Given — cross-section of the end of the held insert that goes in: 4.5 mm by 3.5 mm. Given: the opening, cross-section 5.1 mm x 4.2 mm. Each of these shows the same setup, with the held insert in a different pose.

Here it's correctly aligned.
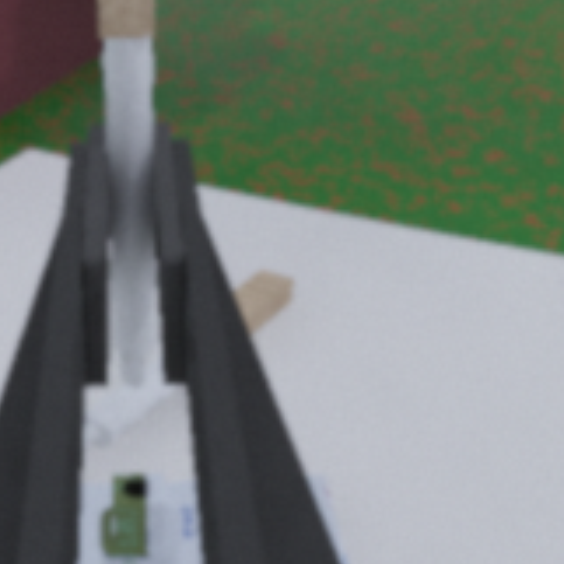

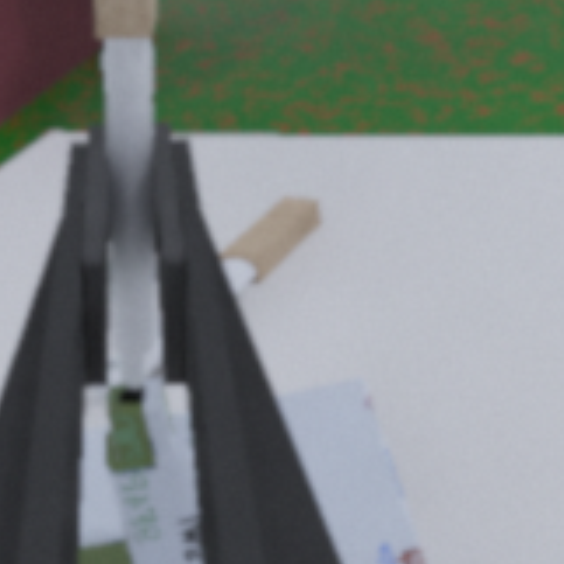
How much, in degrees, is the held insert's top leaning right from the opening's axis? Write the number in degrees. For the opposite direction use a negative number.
+10.0

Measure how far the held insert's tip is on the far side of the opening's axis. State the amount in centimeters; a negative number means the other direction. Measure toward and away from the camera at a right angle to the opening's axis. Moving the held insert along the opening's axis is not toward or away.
+0.10
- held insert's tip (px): (136, 382)
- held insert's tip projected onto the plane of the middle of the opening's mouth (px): (138, 390)

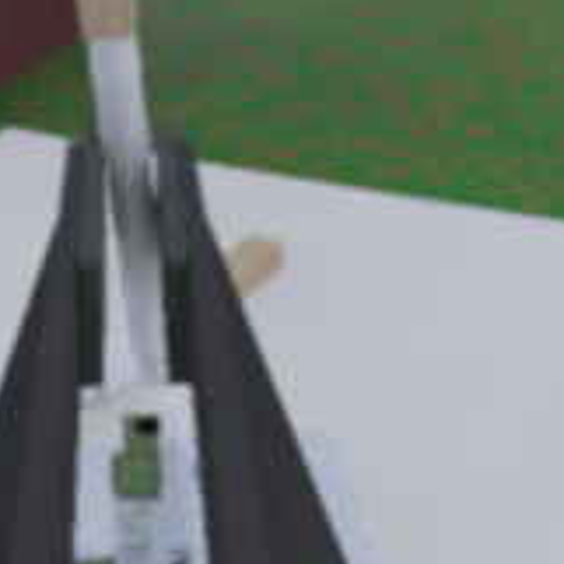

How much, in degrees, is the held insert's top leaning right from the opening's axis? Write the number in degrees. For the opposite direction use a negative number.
-5.4

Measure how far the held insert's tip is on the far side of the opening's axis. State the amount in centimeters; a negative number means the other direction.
-0.04
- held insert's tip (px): (156, 381)
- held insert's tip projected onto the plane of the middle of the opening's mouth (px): (157, 428)

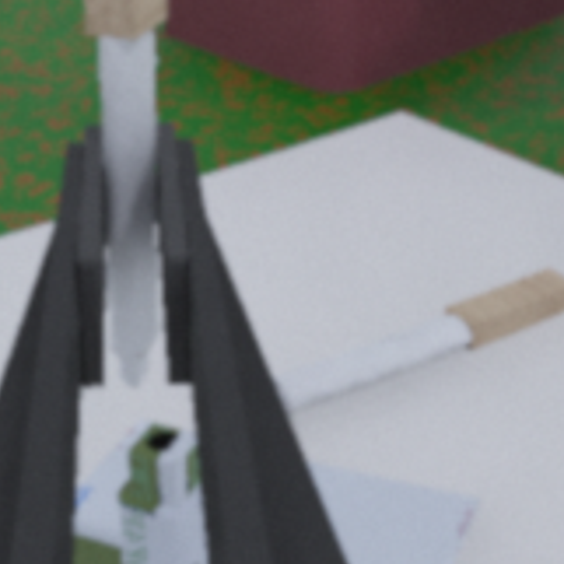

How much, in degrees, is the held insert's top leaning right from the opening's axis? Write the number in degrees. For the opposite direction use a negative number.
+2.6

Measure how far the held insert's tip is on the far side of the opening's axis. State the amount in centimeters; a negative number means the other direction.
+0.43
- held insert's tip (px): (135, 382)
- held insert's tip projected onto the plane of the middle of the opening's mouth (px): (139, 425)

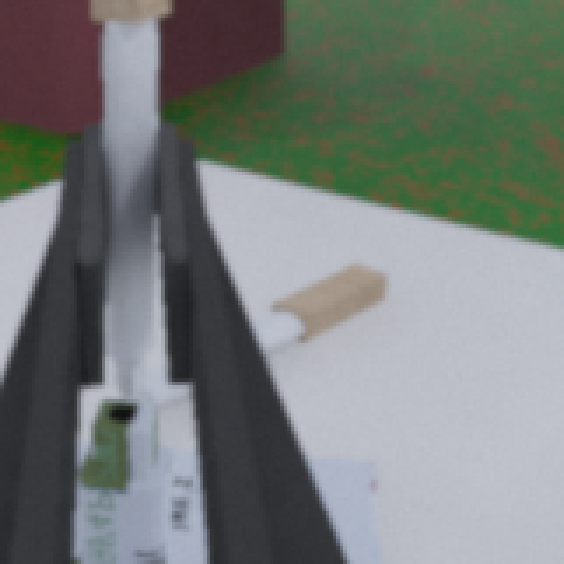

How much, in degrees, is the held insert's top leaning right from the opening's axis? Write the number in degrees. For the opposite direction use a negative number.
+0.6

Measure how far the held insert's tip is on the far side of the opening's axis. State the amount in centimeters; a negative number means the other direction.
+0.38
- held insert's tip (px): (130, 393)
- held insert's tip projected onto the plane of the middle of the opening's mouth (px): (130, 399)

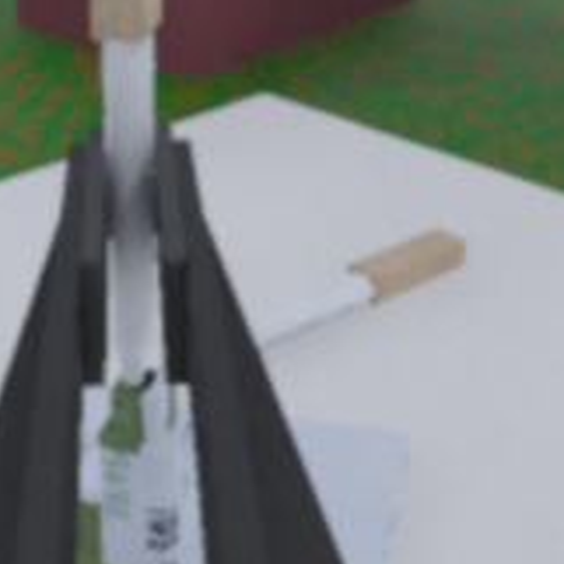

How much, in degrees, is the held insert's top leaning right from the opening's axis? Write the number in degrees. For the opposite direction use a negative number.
+0.1

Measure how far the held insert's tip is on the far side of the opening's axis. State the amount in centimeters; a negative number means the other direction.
-0.31
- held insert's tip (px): (135, 380)
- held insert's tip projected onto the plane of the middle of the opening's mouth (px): (135, 392)

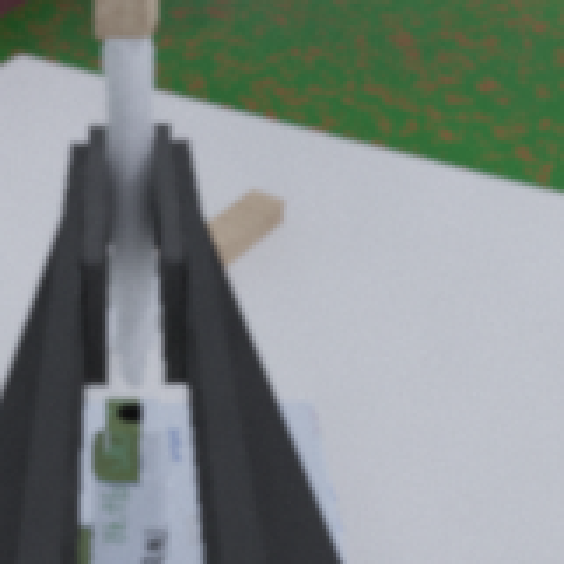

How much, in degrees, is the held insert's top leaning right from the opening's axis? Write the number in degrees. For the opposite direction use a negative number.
-2.9

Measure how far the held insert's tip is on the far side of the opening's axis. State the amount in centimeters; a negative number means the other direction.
-0.35
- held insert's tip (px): (136, 382)
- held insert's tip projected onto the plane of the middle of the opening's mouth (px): (134, 428)
